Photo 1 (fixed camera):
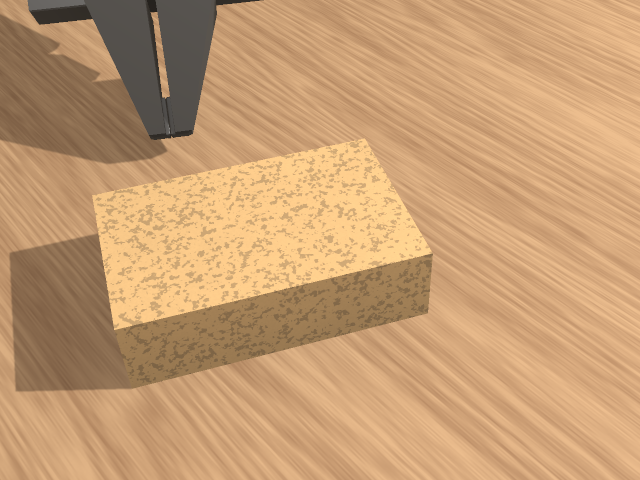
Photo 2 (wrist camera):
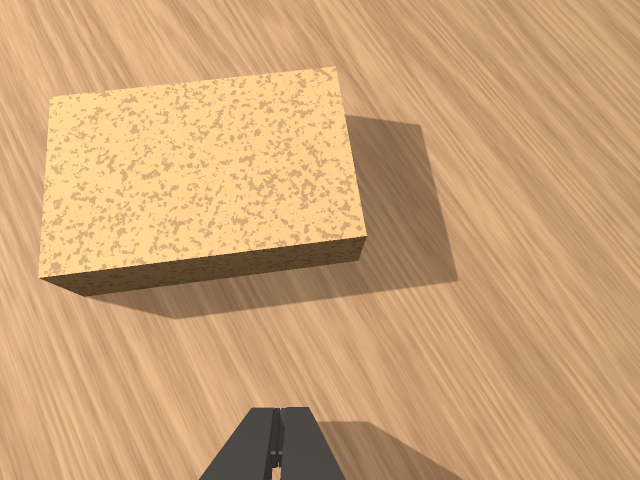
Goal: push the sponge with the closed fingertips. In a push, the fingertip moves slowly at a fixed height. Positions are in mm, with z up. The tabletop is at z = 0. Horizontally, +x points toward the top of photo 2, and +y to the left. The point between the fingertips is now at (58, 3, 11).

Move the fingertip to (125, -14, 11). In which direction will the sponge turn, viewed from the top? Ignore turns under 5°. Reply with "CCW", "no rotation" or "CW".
CCW
